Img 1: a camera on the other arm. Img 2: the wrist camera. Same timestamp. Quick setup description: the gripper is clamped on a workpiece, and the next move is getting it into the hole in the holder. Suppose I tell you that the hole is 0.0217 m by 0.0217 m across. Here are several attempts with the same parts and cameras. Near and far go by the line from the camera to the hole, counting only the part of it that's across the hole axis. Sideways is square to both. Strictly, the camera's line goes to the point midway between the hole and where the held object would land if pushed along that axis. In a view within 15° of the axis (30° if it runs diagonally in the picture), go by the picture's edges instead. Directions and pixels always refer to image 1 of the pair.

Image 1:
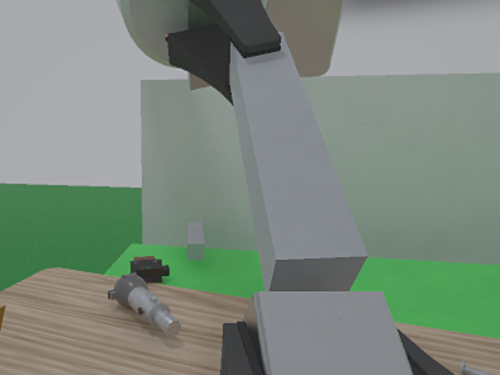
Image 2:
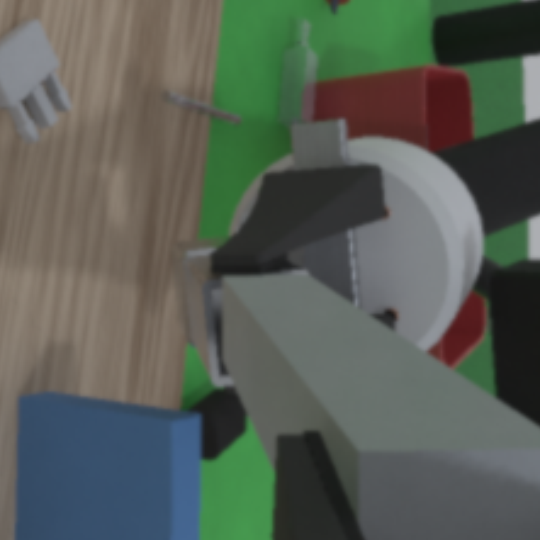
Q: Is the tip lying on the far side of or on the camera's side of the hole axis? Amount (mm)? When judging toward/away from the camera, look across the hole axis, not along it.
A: 2 mm to the far side
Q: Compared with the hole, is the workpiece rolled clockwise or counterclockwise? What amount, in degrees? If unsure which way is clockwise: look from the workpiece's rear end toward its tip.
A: 5° clockwise
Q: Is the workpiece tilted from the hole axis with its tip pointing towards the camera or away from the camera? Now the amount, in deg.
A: 2° towards
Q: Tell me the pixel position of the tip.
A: [312, 280]
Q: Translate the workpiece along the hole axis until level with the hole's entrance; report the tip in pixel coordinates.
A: [322, 319]
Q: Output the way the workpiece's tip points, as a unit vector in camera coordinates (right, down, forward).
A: [-0.01, 0.77, -0.64]

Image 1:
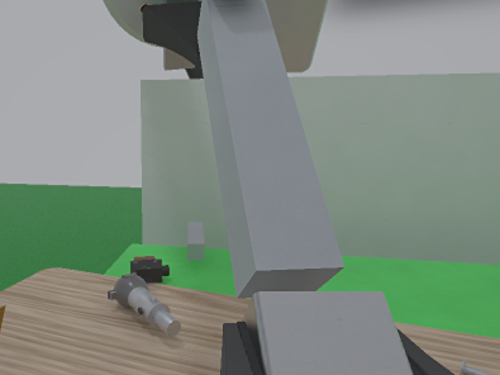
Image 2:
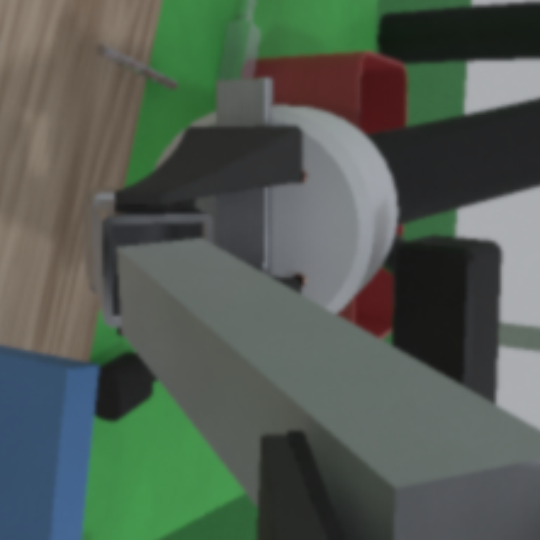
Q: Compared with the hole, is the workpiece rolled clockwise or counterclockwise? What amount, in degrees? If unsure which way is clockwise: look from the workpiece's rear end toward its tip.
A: 3° counterclockwise
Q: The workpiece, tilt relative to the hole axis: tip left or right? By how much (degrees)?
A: 0°
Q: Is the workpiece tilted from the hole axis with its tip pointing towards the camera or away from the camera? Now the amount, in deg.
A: 9° away
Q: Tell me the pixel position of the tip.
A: [286, 284]
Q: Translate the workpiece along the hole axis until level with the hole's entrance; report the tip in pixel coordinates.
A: [293, 319]
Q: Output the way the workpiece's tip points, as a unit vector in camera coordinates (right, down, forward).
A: [0.06, 0.87, -0.49]

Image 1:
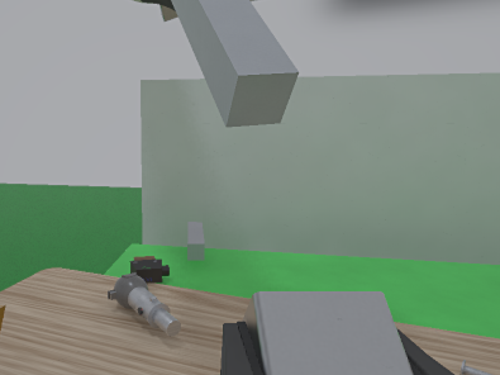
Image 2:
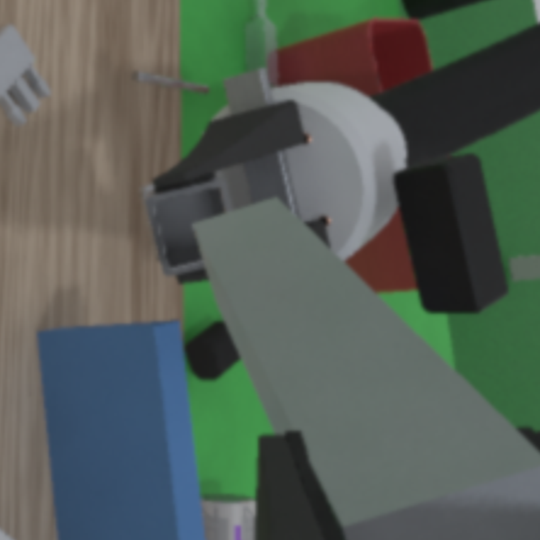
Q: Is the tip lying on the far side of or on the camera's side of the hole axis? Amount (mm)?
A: 5 mm to the camera's side
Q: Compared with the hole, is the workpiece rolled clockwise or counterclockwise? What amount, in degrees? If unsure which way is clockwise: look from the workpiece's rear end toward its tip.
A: 4° counterclockwise
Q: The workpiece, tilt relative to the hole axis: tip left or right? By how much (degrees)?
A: 10° right
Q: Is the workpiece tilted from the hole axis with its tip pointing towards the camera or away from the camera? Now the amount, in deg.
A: 4° away
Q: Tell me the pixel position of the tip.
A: [260, 101]
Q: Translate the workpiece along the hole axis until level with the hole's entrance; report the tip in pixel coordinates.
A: [310, 307]
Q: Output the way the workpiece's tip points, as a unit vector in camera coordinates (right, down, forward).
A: [0.19, 0.78, -0.60]

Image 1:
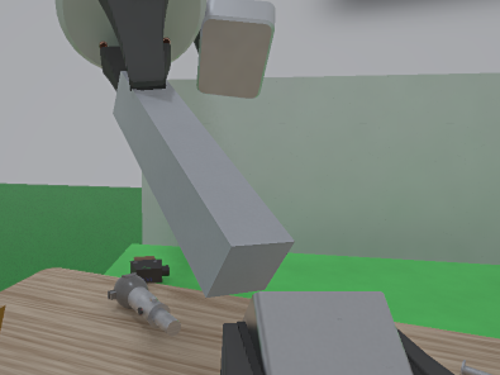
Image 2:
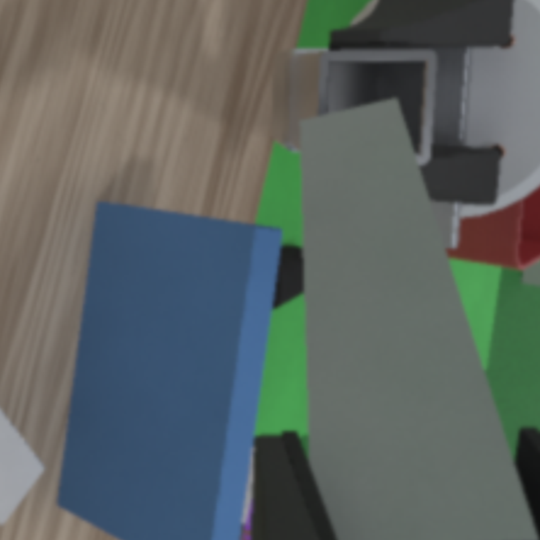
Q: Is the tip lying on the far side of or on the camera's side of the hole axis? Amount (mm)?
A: 5 mm to the far side
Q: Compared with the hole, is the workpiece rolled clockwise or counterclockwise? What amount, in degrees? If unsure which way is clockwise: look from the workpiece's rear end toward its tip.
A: 17° counterclockwise
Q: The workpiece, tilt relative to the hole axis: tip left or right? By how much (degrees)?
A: 21° right
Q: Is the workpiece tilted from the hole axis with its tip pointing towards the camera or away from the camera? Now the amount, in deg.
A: 2° towards
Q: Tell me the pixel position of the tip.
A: [249, 270]
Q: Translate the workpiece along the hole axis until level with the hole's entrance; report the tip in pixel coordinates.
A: [258, 331]
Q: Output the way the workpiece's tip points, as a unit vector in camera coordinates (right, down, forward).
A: [0.33, 0.65, -0.68]
